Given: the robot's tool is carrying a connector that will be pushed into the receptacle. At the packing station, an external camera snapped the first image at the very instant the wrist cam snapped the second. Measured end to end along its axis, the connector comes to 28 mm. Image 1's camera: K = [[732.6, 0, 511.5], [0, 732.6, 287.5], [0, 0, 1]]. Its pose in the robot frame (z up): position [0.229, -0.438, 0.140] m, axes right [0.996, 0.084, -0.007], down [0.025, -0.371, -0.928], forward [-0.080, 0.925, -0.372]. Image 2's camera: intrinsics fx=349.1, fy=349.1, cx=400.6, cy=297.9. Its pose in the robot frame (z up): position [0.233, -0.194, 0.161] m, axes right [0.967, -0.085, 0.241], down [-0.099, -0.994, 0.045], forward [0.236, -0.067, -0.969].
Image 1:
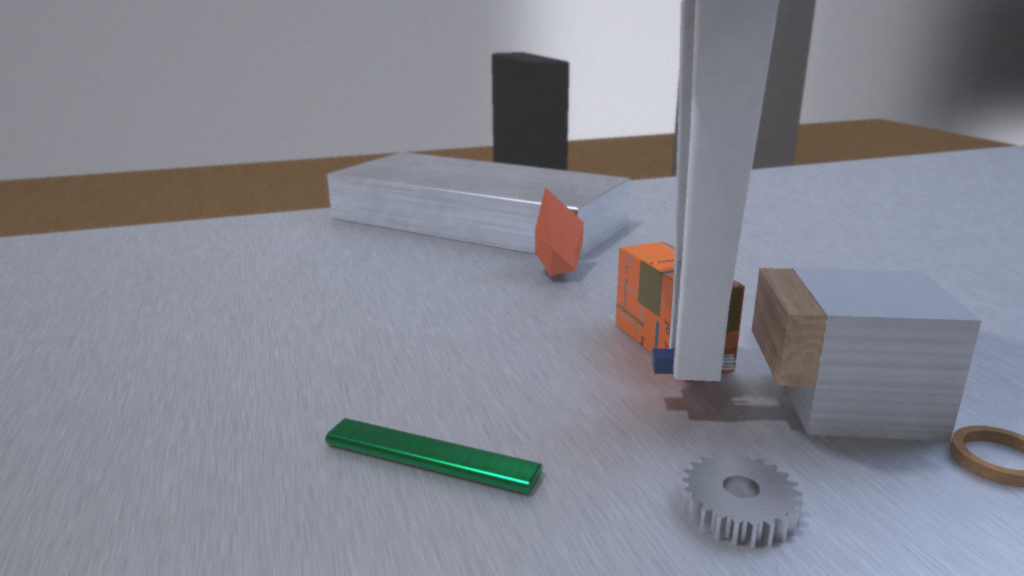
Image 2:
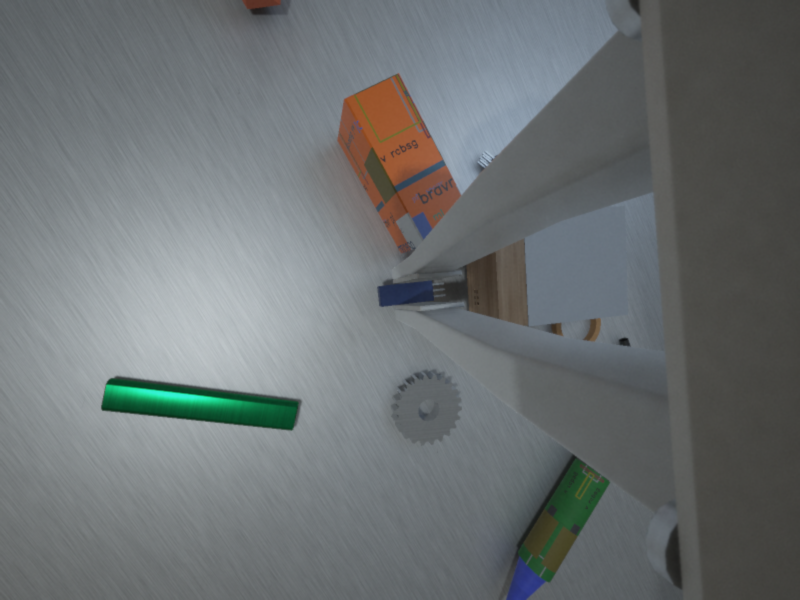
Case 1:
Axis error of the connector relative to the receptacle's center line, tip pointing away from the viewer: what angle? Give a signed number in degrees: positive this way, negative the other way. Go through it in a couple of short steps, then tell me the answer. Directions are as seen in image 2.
Tip at [443, 289]
20 mm back along its center line: [398, 294]
If it were straight, that would be at [398, 293]
The difference has a component of 0.3 px away from the viewer
At about 0.55 px/mm, that's 0.3 / 0.55 = 0.5 mm
Its tail end leans asin(0.5 / 20) = 1° that way, so its tip points toward the viewer
So: -1

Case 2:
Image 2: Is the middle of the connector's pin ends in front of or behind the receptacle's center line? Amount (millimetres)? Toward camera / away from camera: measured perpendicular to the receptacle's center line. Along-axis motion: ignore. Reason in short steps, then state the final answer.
Image 2: tip at [443, 289], receptacle at [476, 297]
Image 1: tip at [733, 361], receptacle at [773, 350]
Let g be the gap along the axis, d the offset away from image 2's camera, and s the offset downward in image 2
s ≈ -4.7 mm
In image 2 it looks 13.5 mm out along the axis: 0.9 g + 0.44 d + 0.01 s = 13.5
In image 1 it looks 4.5 mm across the axis (down is positive): 0.93 d + 0.38 s = 4.5
Solving: g = 11.7 mm, d = 6.8 mm
So: Behind, 6.8 mm

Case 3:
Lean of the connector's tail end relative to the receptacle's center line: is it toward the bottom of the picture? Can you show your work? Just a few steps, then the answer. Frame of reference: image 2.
Tip at [443, 289]
20 mm back along its center line: [398, 294]
If it were straight, that would be at [398, 293]
The difference has a component of 1.4 px toward the bottom of the picture
At about 2.38 px/mm, that's 1.4 / 2.38 = 0.6 mm
Its tail end leans asin(0.6 / 20) = 2° that way, so its tip points toward the top of the picture
So: Yes

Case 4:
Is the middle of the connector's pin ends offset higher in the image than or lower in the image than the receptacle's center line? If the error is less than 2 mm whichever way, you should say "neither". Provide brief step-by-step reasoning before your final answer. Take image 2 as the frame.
Tip at [443, 289], receptacle at [476, 297]
Gap along the axis ≈ 11.7 mm
Pushed straight in, it lands at [468, 287]
Its miss has a component of 10.9 px toward the top of the picture
Scale that way ≈ 2.32 px/mm
Offset = 10.9 / 2.32 = 4.7 mm
So: Higher
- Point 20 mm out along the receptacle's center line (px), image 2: [431, 301]
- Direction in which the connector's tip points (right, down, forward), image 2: [0.97, -0.11, 0.21]
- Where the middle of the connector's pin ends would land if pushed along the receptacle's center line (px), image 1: [768, 362]

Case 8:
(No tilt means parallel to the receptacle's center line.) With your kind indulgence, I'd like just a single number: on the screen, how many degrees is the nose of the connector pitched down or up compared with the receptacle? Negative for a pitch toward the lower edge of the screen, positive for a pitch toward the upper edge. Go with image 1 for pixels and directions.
+2°
